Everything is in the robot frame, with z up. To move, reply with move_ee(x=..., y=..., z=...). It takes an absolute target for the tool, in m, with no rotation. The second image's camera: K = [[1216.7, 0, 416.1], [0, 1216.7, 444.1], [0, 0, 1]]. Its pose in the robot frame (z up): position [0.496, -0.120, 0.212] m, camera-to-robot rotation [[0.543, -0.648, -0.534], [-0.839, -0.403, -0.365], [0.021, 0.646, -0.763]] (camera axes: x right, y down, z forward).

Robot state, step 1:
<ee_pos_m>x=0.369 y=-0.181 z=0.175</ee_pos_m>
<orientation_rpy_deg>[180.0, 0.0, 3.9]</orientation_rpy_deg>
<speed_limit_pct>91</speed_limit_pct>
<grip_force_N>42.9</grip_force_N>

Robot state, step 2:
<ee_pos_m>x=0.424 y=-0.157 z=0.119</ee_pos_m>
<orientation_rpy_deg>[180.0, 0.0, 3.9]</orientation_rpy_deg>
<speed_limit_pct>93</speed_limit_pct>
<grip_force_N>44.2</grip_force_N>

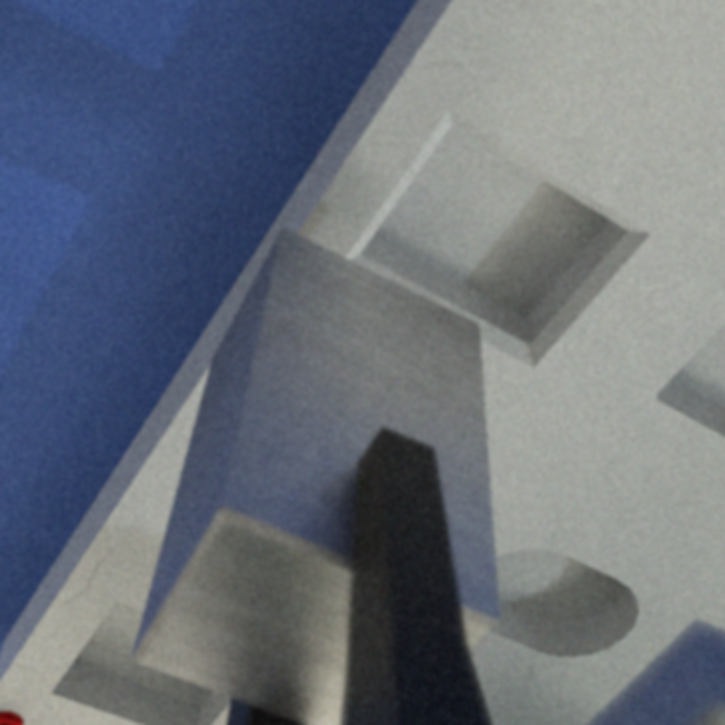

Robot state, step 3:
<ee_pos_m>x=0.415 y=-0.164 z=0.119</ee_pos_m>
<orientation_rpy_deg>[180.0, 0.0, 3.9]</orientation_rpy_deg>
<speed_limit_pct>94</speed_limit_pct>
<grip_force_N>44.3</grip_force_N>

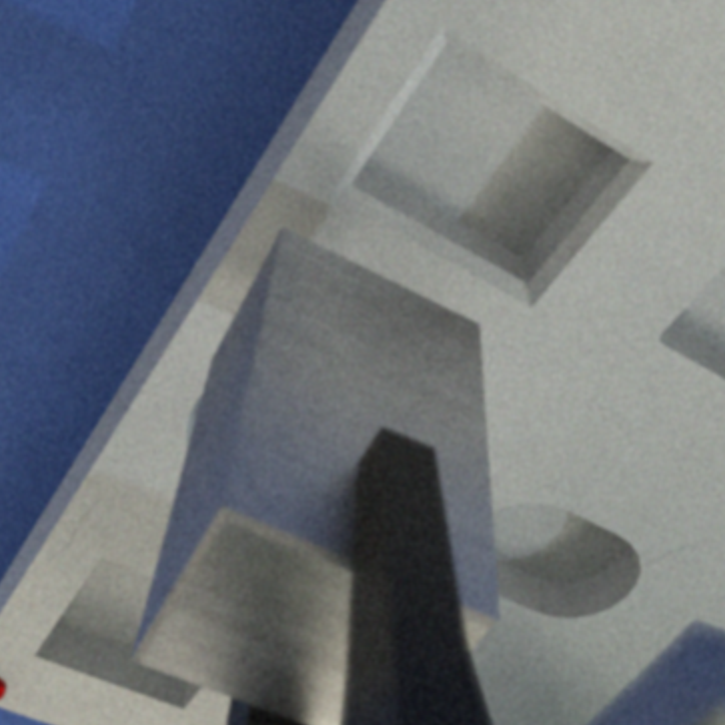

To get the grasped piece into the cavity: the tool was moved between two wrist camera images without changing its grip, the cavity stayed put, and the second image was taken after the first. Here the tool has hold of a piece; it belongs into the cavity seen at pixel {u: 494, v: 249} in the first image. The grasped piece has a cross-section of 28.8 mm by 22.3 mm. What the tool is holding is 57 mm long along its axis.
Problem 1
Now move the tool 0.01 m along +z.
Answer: move_ee(x=0.415, y=-0.164, z=0.129)
